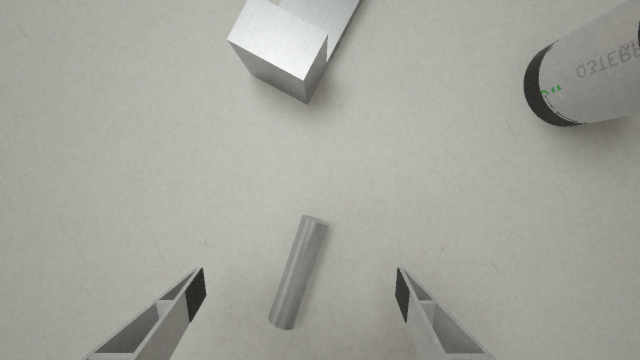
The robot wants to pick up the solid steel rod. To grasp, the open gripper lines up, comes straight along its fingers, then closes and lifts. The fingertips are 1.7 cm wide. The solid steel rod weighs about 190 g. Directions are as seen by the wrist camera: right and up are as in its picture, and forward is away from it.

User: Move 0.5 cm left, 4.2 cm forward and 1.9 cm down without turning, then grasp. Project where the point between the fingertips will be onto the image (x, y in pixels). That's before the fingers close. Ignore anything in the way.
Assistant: [297, 288]

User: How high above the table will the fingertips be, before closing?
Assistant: 2.6 cm

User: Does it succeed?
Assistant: No.

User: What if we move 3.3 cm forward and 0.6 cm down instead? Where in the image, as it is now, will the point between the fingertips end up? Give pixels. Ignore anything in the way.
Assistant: [304, 273]
